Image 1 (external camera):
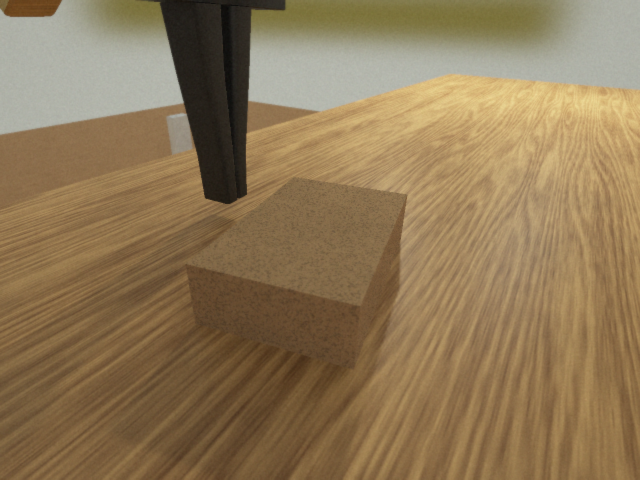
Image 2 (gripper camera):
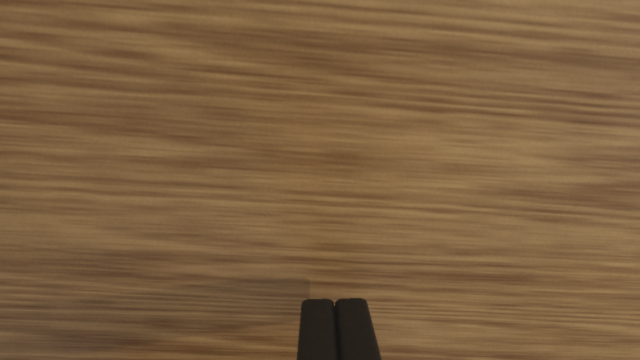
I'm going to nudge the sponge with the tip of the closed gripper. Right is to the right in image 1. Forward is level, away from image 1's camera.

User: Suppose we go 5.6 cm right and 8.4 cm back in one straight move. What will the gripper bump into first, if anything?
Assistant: The sponge
